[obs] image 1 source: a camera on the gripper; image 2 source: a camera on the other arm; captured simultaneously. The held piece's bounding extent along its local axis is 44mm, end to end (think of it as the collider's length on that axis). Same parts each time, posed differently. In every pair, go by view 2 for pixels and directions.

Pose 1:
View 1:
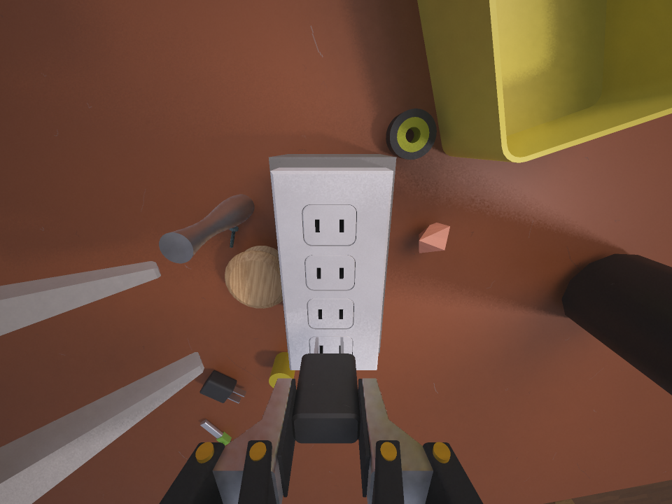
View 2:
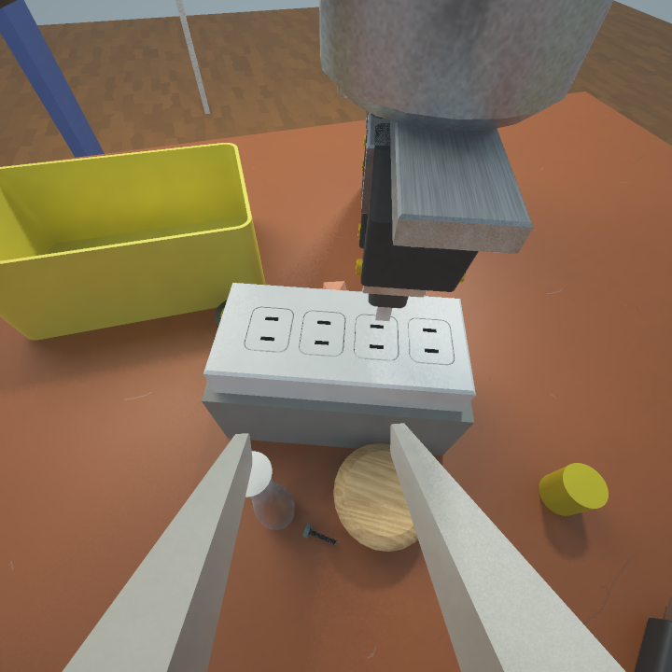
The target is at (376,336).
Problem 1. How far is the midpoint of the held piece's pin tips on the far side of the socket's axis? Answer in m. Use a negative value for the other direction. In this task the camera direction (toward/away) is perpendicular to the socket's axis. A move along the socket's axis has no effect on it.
0.0000
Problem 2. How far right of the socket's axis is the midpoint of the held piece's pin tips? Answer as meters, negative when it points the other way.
0.0000
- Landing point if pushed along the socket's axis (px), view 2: (376,336)
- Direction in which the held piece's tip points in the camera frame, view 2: [-0.02, 0.56, 0.83]

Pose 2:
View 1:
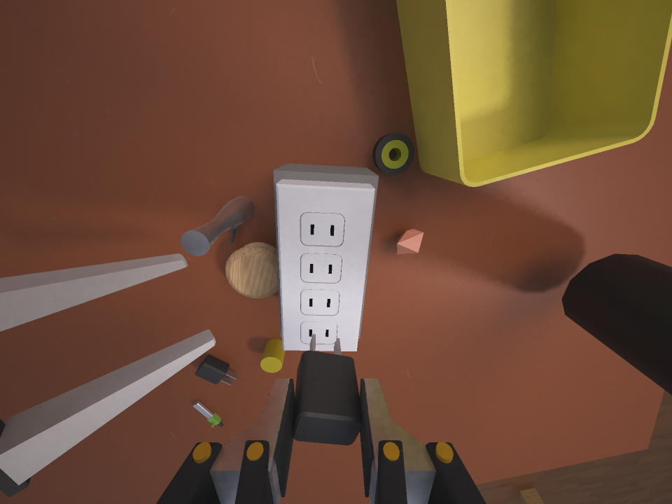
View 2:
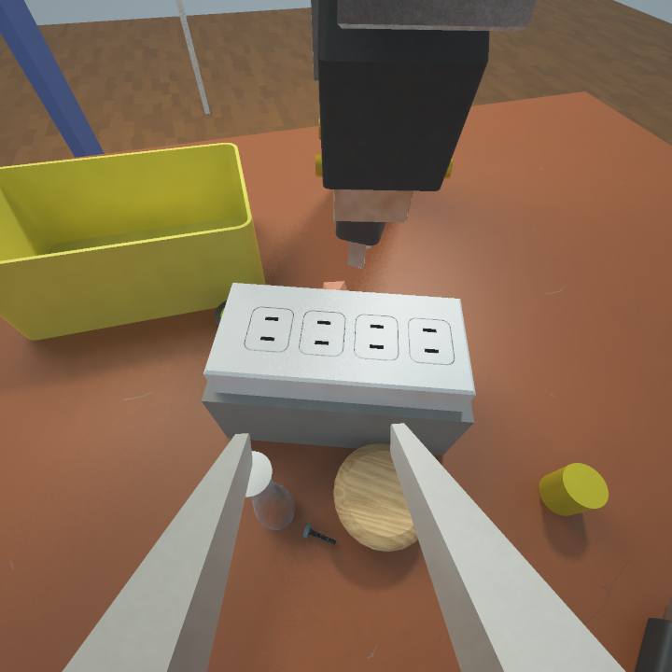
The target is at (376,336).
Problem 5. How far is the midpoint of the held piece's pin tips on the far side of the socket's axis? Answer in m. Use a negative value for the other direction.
0.0027
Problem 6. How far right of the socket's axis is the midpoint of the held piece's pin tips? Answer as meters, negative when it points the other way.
-0.0131
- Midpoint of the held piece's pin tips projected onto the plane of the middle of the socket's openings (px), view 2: (352,328)
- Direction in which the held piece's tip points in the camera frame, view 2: [-0.04, 0.59, 0.80]

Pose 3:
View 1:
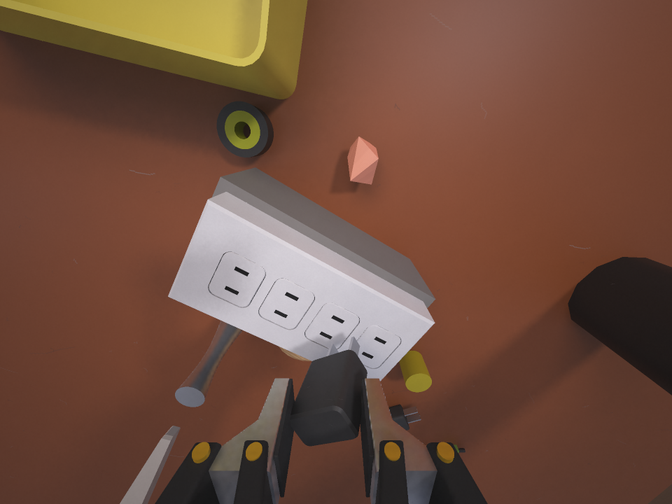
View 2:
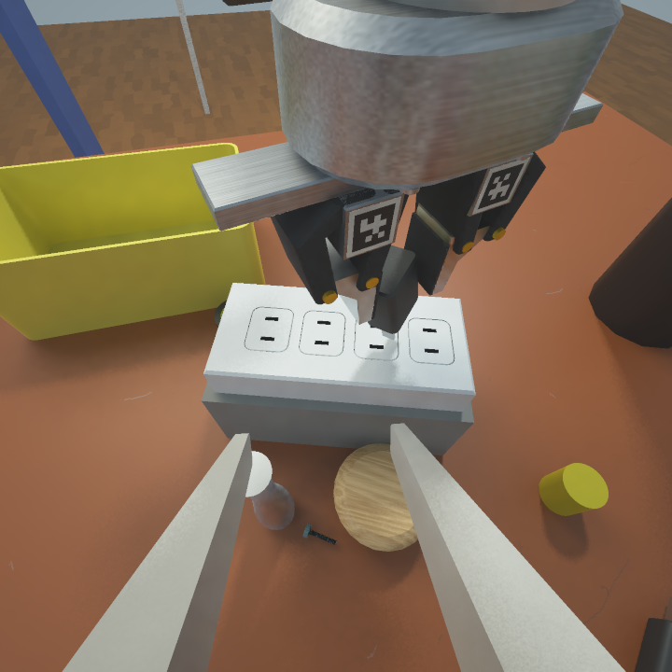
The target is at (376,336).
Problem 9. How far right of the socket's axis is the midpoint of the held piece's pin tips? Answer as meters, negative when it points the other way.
0.0078
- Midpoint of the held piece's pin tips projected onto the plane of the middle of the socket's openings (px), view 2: (392,336)
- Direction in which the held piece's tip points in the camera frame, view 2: [0.20, 0.50, 0.85]

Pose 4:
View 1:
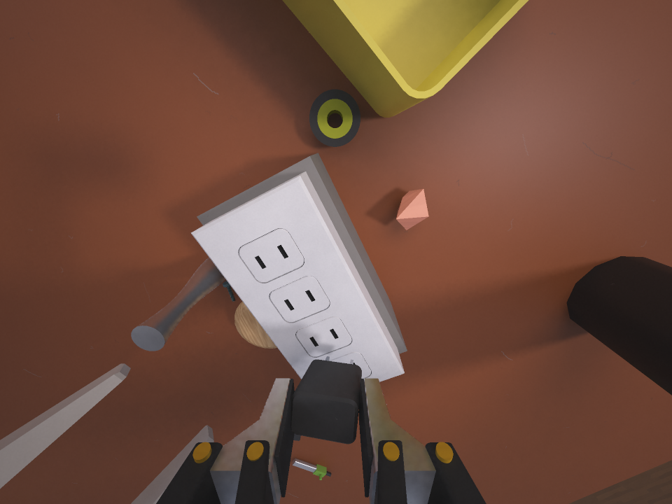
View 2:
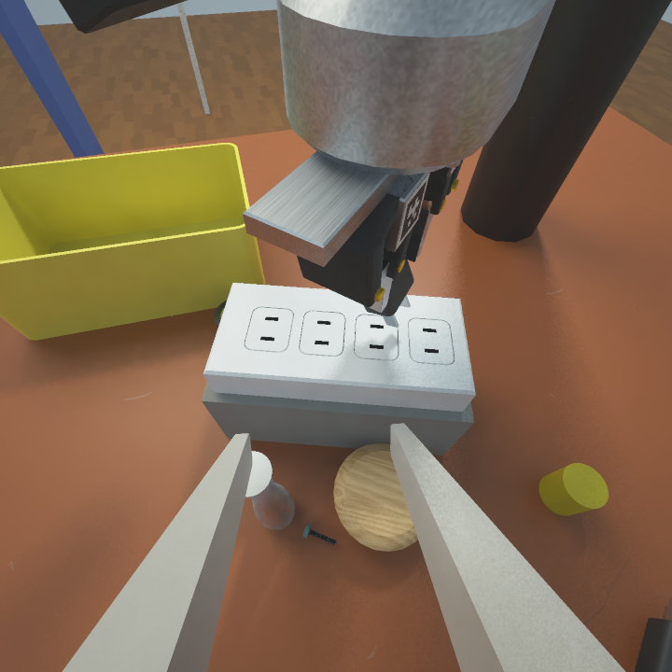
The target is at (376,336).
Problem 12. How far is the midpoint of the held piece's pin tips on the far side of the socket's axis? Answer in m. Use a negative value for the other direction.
0.0068
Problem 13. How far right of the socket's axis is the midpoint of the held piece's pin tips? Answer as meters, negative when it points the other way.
0.0084
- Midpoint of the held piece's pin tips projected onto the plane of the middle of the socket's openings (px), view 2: (395,329)
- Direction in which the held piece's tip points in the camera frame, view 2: [0.39, 0.58, 0.72]

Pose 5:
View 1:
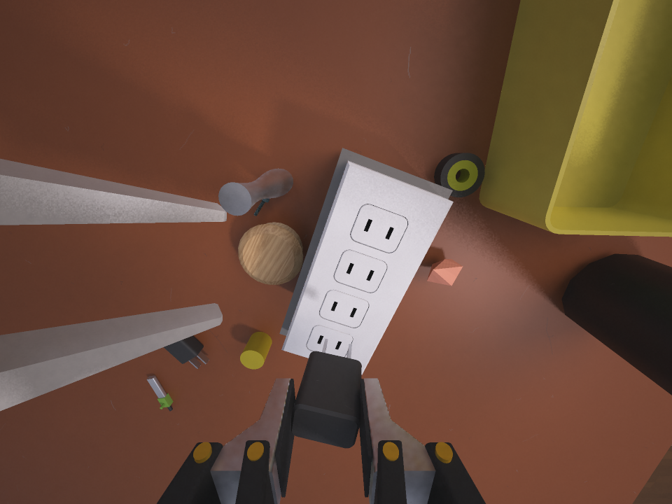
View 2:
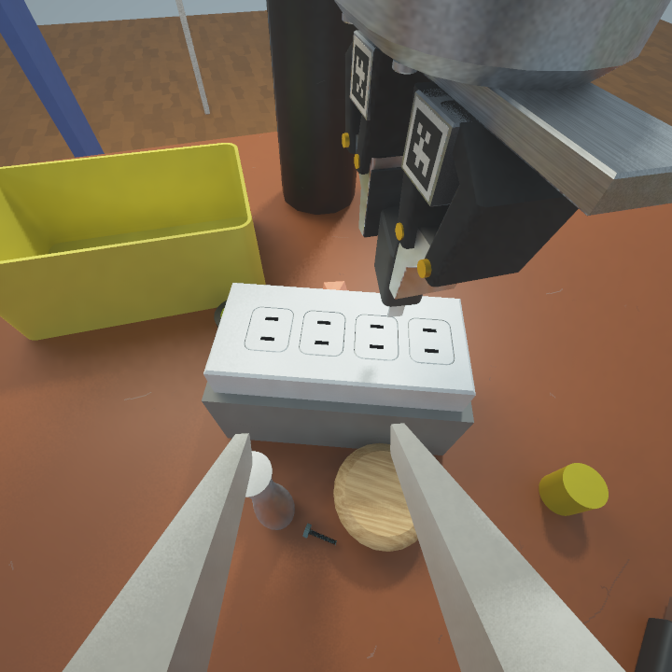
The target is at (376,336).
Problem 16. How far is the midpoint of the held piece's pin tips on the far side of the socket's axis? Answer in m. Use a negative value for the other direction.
-0.0010
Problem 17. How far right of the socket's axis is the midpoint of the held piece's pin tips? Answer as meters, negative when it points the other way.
0.0038
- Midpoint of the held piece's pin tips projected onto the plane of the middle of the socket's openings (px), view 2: (383,339)
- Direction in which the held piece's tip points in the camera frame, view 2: [0.01, 0.49, 0.87]
